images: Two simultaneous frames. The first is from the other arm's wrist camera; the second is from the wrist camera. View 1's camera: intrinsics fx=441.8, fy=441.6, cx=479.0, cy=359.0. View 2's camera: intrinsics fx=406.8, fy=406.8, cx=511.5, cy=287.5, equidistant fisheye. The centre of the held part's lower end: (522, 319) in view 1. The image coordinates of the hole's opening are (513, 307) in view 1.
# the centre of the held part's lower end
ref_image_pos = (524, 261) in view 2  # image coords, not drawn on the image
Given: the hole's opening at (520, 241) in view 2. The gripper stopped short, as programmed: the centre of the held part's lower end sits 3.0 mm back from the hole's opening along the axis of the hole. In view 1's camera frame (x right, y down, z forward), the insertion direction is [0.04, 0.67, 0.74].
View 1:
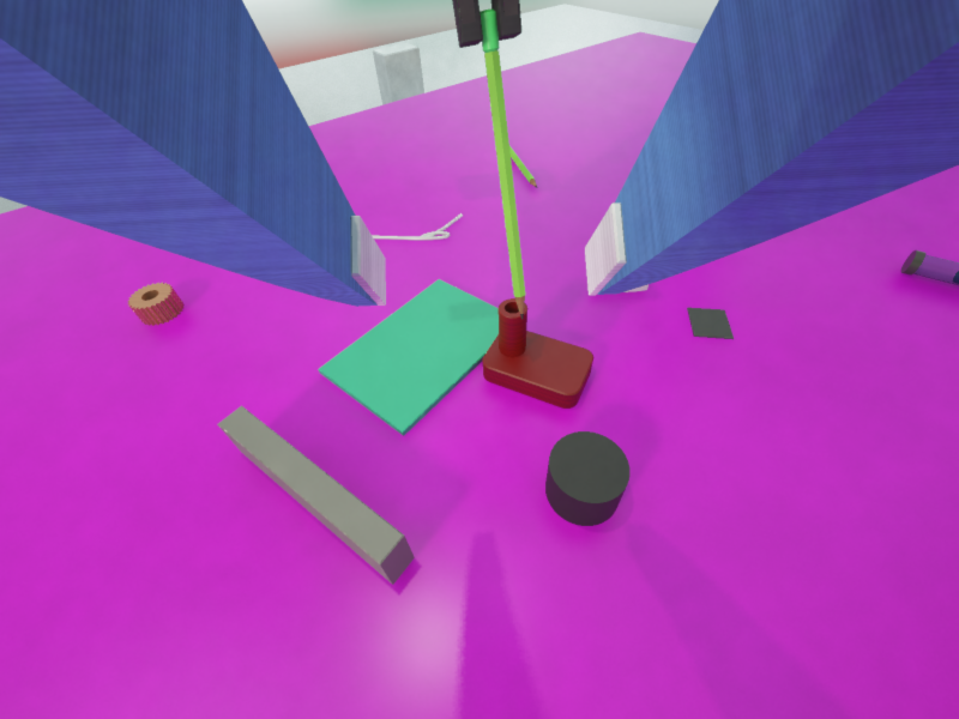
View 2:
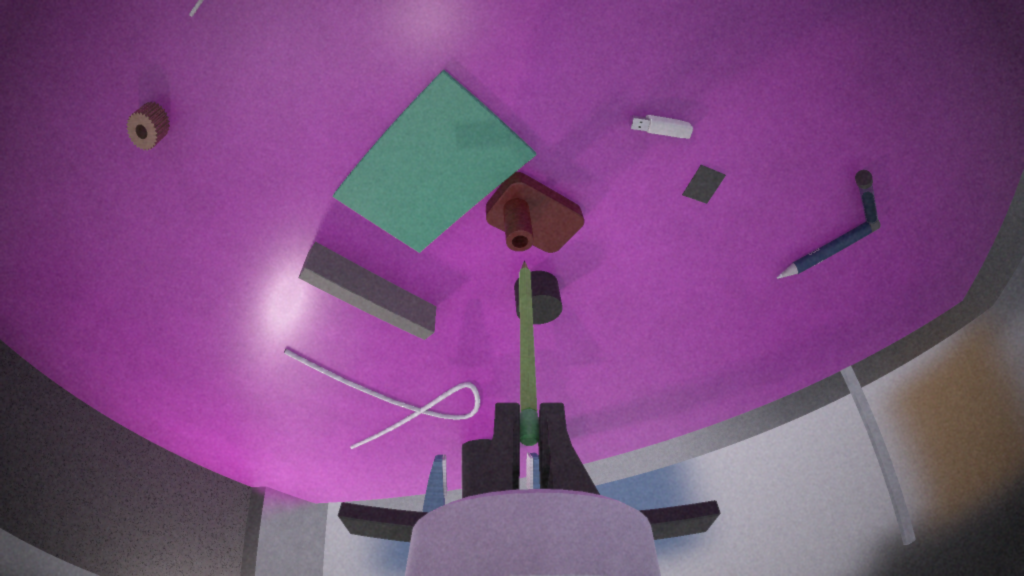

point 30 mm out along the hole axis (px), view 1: (513, 267)
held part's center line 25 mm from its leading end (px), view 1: (517, 278)
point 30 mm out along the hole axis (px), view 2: (524, 275)
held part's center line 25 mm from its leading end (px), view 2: (525, 280)
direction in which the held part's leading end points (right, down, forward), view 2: [0.01, -0.52, 0.86]
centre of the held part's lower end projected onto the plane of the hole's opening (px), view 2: (524, 257)
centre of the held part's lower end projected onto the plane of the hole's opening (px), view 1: (522, 322)
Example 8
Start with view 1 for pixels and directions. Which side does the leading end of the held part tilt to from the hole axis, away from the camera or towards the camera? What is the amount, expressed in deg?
towards, 16°
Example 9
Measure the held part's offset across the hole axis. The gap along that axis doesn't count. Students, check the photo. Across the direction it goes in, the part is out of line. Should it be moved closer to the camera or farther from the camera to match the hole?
Farther
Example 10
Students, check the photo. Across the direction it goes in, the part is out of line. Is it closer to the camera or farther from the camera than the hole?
Closer
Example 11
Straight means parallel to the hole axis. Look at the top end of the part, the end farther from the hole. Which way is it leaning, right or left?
Left
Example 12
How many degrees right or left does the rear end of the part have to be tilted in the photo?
8° right.
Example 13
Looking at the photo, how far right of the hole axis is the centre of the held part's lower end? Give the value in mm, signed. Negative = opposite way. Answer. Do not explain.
5.8
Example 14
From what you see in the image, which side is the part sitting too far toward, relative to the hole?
The right
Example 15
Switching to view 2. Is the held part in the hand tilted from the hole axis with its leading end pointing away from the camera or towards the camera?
away
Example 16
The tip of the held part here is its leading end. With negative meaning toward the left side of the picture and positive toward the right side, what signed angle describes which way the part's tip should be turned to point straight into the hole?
-2°
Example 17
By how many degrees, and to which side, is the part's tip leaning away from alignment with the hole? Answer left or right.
2 degrees, right
